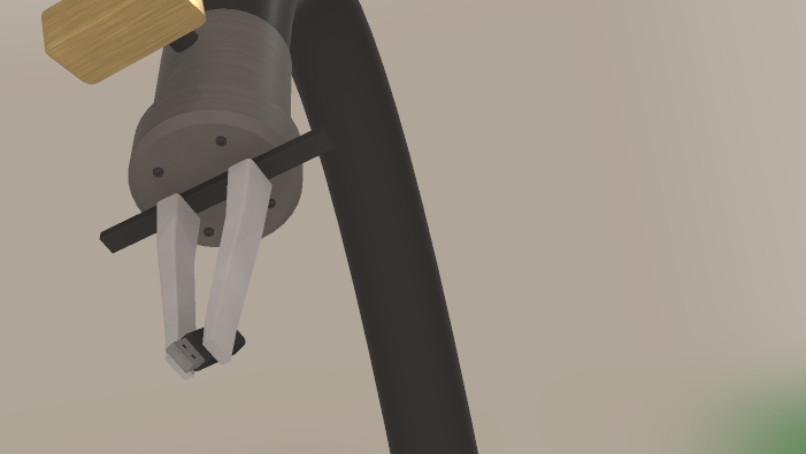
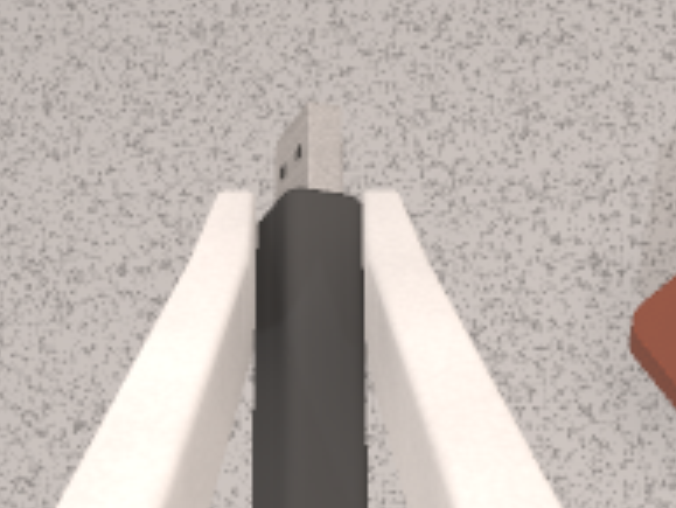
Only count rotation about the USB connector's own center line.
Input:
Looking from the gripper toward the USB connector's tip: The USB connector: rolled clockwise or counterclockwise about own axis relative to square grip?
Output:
Clockwise

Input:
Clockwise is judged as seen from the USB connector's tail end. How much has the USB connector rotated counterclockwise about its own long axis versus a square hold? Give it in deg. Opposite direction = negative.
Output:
-21

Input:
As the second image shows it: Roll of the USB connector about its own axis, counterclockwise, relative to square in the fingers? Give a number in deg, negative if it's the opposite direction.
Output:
-21
